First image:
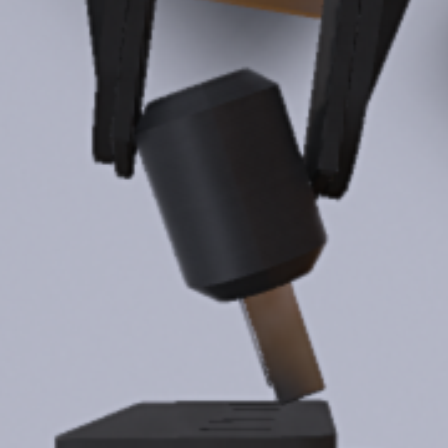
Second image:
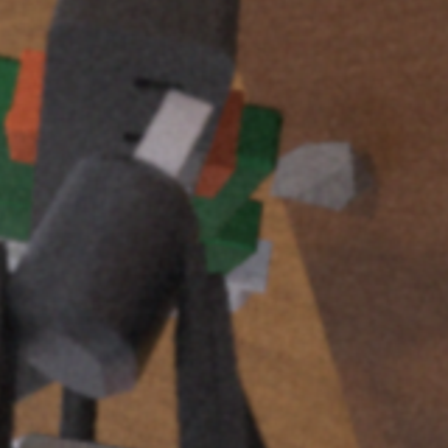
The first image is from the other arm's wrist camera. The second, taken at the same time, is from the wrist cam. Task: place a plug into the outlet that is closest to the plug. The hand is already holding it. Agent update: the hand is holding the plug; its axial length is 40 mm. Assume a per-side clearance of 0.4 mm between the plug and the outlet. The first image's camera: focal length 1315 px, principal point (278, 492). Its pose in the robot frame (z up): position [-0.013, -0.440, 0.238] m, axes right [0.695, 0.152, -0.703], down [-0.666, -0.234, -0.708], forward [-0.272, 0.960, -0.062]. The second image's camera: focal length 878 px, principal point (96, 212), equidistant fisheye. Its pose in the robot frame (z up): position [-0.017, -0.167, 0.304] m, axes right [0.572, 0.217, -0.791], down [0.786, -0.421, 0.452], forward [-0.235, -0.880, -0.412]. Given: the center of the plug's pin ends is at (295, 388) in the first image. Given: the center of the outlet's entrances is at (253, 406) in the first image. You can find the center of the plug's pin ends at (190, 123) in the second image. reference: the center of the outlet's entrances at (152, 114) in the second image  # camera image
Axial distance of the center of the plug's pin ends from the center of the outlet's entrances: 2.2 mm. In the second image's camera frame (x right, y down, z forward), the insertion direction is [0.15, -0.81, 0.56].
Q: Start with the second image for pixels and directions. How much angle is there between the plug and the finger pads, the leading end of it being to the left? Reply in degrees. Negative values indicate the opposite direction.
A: -27

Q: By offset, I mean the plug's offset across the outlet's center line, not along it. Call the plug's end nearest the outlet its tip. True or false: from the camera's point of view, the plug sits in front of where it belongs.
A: True

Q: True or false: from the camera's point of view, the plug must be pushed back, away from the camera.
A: True

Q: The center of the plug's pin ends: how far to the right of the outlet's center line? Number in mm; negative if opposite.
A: 5.7

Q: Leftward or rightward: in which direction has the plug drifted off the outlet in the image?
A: Rightward

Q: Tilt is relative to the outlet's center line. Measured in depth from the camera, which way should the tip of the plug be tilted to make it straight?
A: Away from the camera

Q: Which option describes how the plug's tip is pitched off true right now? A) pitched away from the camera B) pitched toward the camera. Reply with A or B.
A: B

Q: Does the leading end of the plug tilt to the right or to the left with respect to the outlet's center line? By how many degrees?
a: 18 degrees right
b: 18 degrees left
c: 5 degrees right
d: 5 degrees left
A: a

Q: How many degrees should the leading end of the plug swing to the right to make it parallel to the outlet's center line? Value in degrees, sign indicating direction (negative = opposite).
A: -18

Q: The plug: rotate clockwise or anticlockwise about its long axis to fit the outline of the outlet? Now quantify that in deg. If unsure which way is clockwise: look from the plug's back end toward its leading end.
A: Clockwise, 7 degrees

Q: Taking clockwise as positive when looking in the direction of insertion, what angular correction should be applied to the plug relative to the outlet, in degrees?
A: 7°
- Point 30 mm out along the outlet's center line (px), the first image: (249, 170)
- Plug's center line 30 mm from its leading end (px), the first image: (221, 165)
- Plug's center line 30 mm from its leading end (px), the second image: (96, 297)
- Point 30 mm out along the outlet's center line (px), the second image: (125, 288)
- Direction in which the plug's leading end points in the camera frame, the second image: [0.46, -0.81, 0.38]
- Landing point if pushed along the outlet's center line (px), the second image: (191, 112)
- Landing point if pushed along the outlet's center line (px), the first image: (296, 404)

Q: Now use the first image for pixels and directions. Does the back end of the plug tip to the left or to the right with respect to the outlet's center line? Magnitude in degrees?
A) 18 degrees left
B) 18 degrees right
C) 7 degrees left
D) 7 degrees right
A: A
